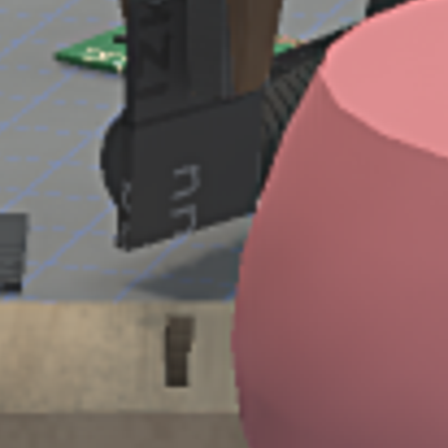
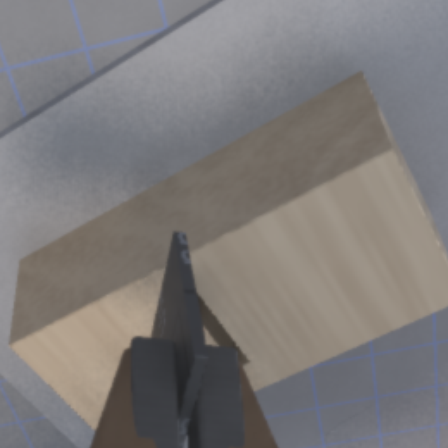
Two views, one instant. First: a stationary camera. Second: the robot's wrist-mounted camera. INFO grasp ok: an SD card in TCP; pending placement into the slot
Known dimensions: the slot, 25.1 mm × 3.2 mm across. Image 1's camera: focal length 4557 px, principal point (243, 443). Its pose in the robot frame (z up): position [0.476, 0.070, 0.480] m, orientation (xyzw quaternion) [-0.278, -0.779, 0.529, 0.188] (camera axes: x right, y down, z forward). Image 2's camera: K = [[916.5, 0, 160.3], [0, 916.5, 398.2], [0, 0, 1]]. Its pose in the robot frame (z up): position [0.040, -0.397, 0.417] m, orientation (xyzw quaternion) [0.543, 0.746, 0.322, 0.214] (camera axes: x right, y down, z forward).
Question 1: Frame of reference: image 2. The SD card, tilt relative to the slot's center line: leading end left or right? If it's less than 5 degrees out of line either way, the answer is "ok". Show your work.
Leading end at (166, 288)
30 mm back along its center line: (183, 407)
If it were straight, that would be at (173, 412)
The difference has a component of 10.9 px right
At about 6.56 px/mm, that's 10.9 / 6.56 = 1.7 mm
Its back end leans asin(1.7 / 30) = 3° that way, so its leading end points left
Final answer: ok
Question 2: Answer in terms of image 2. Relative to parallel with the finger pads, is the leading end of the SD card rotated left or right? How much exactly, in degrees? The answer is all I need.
Left, 3 degrees
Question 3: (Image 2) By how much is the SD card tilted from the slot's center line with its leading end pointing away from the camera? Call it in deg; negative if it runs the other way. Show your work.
If it were straight, the SD card would be seen about 39° from end-on
It's seen about 37° from end-on
Its back end leans 39 - 37 = 2° closer to the camera, so its leading end points farther from the camera
Final answer: +2
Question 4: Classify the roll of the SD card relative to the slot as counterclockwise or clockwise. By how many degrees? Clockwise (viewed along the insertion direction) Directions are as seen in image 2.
Clockwise, 42 degrees
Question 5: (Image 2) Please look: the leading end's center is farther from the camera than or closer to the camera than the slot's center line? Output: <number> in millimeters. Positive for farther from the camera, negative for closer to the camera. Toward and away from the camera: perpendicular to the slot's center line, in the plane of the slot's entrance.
-17.7
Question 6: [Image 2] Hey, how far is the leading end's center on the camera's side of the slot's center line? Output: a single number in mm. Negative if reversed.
+17.7
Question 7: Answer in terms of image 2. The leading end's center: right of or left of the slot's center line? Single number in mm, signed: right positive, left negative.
-8.0
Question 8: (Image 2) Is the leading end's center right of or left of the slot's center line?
Left
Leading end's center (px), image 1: (186, 230)
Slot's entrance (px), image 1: (177, 350)
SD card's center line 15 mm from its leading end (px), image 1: (193, 118)
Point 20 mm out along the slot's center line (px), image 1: (176, 197)
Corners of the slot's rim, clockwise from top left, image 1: (166, 316), (192, 316), (188, 386), (162, 386)
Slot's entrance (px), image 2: (213, 327)
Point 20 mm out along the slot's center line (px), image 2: (220, 399)
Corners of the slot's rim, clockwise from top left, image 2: (173, 288), (187, 280), (250, 362), (236, 369)
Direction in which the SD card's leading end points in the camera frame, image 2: [-0.08, -0.69, 0.72]
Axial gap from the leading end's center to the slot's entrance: 9.0 mm
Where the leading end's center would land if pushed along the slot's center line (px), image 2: (164, 257)
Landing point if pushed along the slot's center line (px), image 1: (187, 297)
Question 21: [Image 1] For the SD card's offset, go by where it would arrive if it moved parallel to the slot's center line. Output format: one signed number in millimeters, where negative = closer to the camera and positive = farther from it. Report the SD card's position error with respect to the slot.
19.4
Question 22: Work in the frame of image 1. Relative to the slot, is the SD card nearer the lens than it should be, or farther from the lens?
Farther
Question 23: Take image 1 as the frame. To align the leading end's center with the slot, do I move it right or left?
Left
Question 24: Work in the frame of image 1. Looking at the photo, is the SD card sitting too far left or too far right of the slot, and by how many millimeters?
Too far right, 1.3 mm
